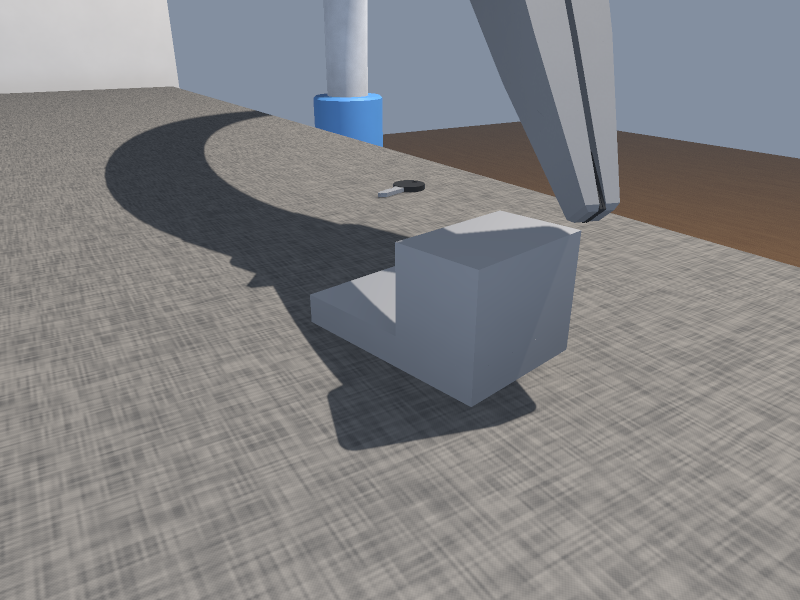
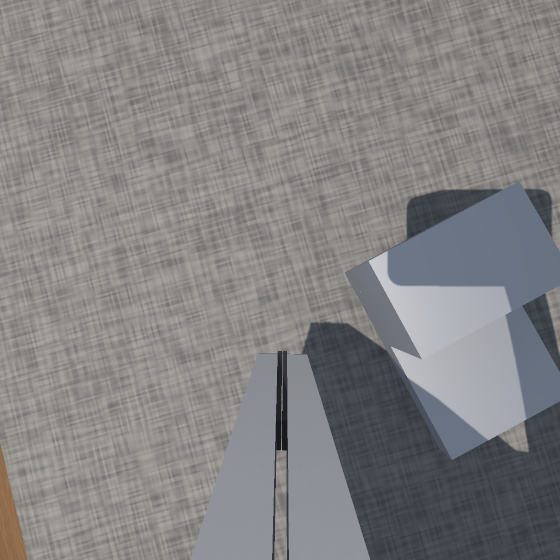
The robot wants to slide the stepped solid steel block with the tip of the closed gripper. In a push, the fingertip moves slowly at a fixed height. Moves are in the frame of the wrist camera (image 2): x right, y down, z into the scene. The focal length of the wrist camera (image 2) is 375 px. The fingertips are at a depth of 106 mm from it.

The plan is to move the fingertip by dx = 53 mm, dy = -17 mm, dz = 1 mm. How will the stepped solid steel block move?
It slides along with almost no turn.

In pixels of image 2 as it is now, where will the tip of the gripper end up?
[469, 308]

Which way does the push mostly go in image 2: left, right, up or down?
right

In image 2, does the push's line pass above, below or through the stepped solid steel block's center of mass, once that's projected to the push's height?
Through it

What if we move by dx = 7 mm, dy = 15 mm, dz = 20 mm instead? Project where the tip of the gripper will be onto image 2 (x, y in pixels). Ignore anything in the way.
[303, 397]

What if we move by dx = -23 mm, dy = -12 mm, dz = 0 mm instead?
[200, 324]
